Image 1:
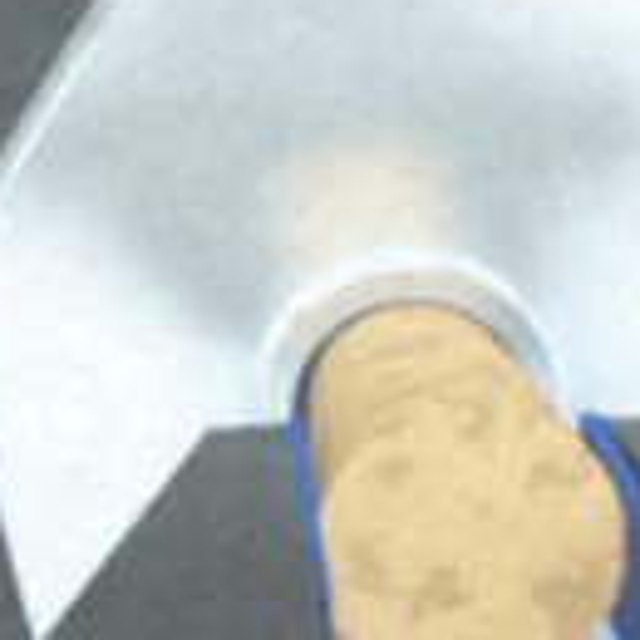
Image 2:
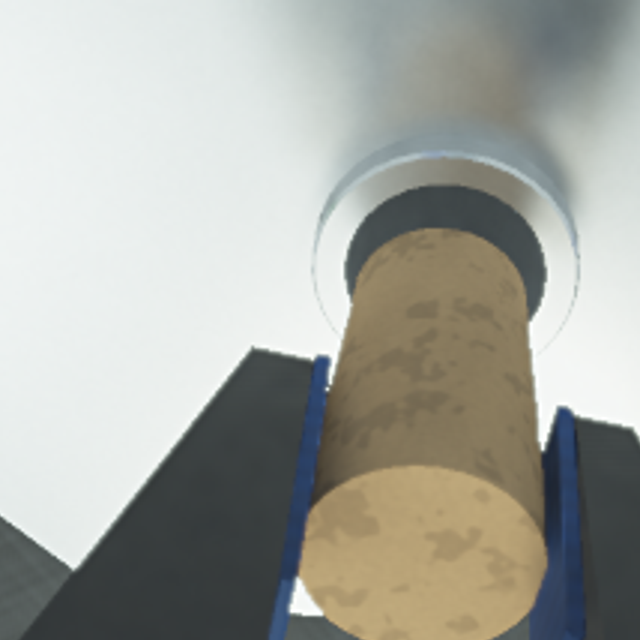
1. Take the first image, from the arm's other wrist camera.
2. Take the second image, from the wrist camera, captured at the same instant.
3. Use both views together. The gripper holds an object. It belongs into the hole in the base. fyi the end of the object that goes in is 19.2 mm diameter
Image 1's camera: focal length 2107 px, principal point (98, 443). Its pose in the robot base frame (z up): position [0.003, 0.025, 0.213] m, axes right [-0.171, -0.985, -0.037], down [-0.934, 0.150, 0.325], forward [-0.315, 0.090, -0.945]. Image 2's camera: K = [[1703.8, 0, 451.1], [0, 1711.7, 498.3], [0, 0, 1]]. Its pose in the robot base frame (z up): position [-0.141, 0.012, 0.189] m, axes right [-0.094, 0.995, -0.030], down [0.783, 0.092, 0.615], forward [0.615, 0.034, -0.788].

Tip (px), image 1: (412, 403)
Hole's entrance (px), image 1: (408, 414)
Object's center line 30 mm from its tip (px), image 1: (455, 518)
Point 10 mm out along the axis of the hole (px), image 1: (421, 454)
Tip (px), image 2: (440, 302)
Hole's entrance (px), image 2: (445, 276)
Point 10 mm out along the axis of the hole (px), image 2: (441, 331)
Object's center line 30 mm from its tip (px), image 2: (425, 504)
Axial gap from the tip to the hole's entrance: 0.22 cm
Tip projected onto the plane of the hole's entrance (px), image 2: (440, 290)
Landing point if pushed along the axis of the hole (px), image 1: (409, 395)
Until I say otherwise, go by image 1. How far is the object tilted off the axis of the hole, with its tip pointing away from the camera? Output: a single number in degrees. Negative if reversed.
3
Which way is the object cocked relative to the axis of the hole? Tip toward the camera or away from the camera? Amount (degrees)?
Away, 3°
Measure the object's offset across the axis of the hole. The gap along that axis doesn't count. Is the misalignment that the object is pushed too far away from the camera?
No
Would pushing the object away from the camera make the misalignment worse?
No
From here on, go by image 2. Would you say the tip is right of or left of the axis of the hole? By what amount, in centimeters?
Left, 0.03 cm
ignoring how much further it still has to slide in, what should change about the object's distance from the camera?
make it closer
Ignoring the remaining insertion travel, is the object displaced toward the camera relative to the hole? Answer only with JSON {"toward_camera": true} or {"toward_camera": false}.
{"toward_camera": false}
